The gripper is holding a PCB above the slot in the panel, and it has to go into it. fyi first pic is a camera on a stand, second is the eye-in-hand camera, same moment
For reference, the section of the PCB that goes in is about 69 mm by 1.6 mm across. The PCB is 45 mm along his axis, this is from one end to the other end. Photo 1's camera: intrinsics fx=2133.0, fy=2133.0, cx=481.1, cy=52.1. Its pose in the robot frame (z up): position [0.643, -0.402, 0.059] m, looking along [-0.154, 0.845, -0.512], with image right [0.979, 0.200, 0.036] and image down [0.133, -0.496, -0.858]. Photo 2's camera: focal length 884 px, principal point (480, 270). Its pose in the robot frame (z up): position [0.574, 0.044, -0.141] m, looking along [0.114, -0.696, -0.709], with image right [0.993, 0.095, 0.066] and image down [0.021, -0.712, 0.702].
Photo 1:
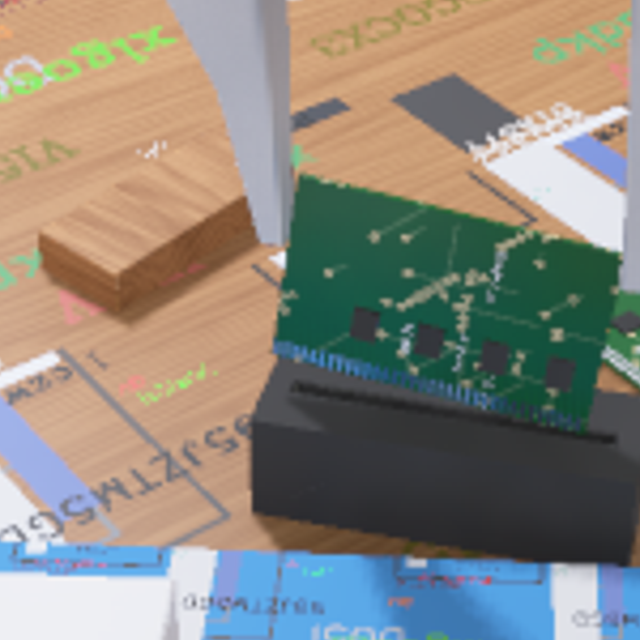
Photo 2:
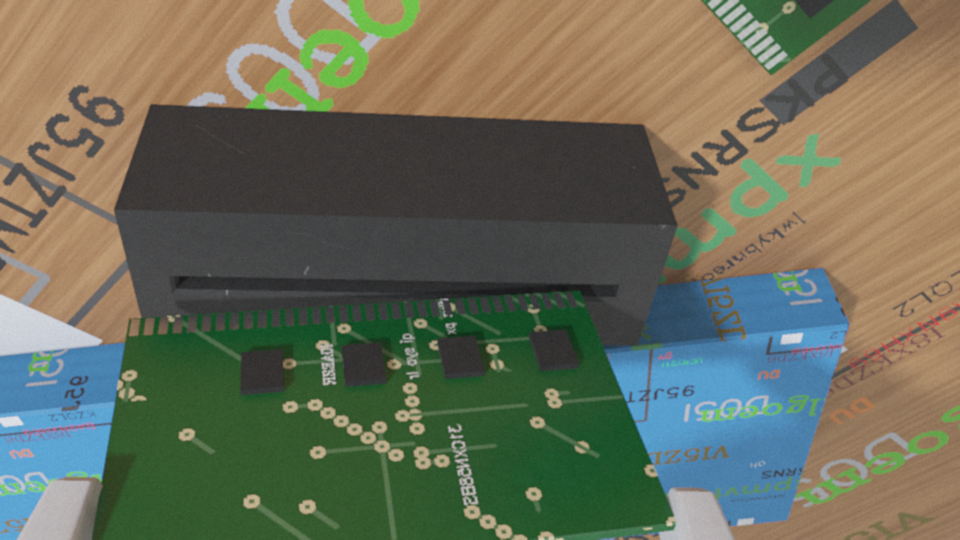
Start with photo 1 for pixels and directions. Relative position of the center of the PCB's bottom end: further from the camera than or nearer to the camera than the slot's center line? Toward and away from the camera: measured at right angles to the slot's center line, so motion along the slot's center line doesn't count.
Further
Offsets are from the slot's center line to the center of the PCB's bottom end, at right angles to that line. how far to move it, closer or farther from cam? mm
closer, 1.3 mm
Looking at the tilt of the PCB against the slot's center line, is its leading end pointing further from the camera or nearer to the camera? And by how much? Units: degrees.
4° nearer
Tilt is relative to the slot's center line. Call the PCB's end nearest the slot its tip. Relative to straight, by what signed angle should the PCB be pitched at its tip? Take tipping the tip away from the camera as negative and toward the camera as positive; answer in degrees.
-4°
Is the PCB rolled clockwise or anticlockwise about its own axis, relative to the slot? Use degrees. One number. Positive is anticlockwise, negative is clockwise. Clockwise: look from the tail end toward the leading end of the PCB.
0
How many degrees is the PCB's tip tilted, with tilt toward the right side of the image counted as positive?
-7°
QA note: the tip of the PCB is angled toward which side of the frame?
Left
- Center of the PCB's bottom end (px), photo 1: (427, 392)
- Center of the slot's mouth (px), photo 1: (453, 412)
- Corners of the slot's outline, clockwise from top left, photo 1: (296, 381), (617, 434), (614, 443), (292, 390)
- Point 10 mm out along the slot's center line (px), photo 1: (454, 375)
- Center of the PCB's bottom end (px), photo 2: (365, 307)
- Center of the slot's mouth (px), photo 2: (402, 289)
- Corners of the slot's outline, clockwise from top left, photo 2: (173, 278), (619, 287), (615, 299), (176, 291)
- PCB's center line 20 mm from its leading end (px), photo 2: (378, 402)
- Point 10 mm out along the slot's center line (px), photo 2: (402, 337)
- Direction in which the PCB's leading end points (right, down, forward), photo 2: [-0.19, -0.63, 0.76]
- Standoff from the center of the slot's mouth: 0.41 cm
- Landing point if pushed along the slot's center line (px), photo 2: (366, 288)
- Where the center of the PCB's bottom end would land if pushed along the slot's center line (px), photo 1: (427, 407)
